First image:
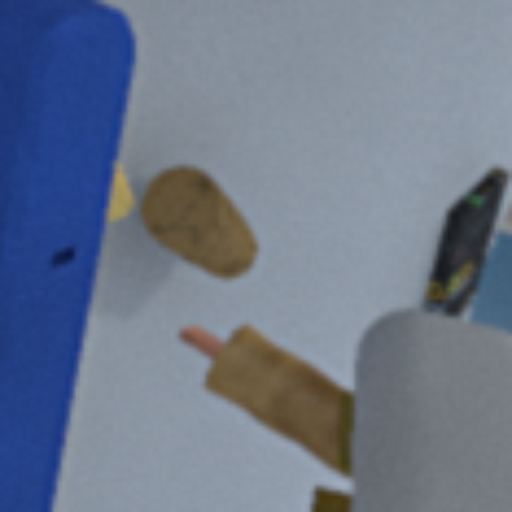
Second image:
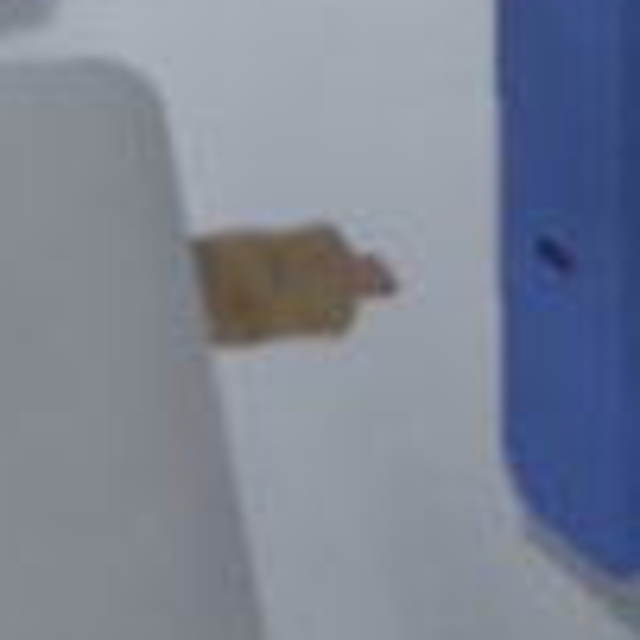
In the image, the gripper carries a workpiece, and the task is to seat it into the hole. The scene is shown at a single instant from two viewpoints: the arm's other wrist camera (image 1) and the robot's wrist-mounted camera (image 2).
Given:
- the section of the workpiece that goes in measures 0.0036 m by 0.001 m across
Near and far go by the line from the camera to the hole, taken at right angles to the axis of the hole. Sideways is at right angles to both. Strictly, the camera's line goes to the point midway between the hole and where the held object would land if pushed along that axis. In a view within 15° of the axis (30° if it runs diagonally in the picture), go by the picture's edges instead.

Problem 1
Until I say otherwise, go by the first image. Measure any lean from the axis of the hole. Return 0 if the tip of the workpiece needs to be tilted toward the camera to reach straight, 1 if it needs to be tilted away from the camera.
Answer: 1

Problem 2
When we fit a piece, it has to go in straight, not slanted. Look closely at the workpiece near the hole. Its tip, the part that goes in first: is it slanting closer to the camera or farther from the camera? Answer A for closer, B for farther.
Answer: A

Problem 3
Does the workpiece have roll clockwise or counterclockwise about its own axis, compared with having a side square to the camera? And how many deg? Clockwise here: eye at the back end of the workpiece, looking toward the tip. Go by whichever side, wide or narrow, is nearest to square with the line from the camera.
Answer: Hard to tell from this view: somewhere between 5 degrees clockwise and 50 degrees counterclockwise. A closer look or another angle would help.

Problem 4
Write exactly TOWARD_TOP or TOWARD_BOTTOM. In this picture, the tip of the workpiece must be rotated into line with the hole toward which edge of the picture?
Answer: TOWARD_BOTTOM

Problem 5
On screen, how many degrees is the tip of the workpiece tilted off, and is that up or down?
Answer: 9°, up

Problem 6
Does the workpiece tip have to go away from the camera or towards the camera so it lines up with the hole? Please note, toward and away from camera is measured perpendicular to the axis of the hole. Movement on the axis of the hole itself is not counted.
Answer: towards

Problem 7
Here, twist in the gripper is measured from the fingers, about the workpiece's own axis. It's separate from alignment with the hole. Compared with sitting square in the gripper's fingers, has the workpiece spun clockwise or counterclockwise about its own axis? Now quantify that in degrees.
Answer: Hard to tell from this view: somewhere between 39 degrees clockwise and 7 degrees clockwise. A closer look or another angle would help.

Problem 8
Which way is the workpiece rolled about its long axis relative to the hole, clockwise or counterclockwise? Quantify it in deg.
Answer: Unclear from this view: probably between 38 degrees clockwise and 6 degrees clockwise. A closer look or another angle would help.
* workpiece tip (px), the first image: x=186, y=331
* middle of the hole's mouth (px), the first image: x=63, y=257
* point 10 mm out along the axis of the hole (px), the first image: x=153, y=296
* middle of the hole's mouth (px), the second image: x=554, y=256
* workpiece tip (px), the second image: x=386, y=274
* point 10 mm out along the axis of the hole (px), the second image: x=438, y=291
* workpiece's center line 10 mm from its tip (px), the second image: x=261, y=285
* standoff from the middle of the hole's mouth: 13.9 mm
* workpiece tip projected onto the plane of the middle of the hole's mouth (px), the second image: x=550, y=225
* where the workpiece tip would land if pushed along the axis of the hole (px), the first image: x=62, y=276

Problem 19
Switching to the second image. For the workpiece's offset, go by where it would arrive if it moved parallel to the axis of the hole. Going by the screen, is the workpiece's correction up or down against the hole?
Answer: The correction is down on the screen.

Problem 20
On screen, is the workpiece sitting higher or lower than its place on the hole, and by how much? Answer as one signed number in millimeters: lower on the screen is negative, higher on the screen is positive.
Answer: +2.1 mm
